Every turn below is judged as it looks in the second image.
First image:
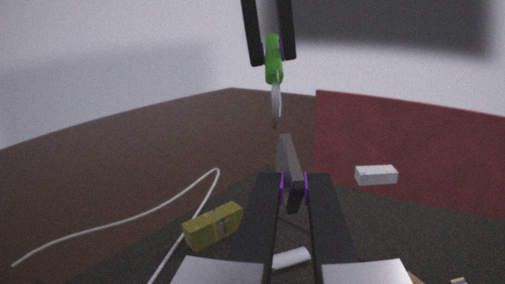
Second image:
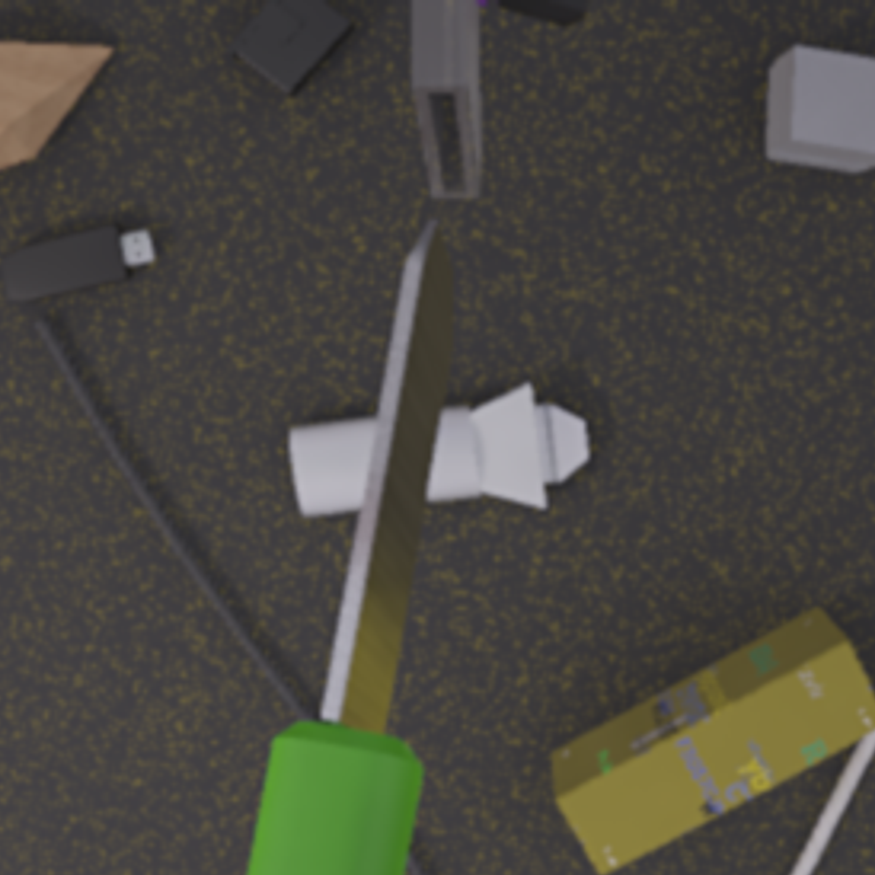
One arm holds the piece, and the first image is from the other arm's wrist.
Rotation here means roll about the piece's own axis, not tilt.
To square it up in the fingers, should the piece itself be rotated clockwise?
Yes
